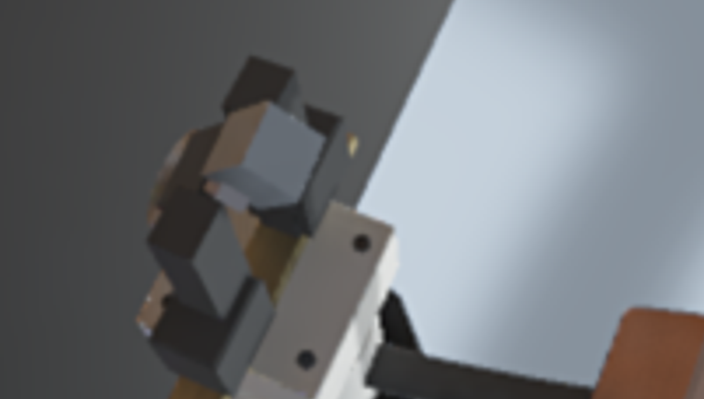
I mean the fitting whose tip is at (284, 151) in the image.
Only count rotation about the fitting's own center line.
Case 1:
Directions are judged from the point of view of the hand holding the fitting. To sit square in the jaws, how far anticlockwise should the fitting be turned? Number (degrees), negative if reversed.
4

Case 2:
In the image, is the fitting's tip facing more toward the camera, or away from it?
toward
